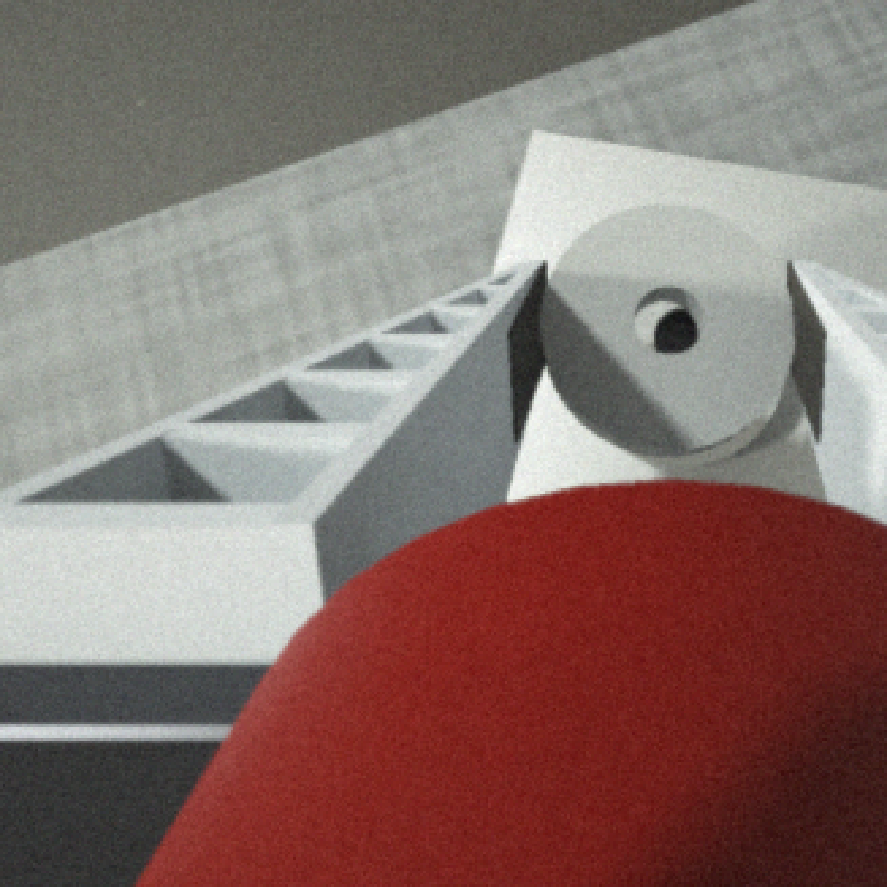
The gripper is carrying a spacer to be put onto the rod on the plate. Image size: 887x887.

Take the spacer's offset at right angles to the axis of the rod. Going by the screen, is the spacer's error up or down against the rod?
The error is down on the screen.

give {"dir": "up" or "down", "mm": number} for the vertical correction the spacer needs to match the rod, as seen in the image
{"dir": "up", "mm": 2}

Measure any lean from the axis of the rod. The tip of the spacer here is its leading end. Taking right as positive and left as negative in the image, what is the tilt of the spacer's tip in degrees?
-6°

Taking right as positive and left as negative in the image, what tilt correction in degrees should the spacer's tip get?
6°

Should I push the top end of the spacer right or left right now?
Left

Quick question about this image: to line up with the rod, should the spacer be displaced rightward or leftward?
It should be displaced rightward.

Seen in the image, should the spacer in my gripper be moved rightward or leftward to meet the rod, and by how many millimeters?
Rightward, 4 mm

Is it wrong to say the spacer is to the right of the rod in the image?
Yes
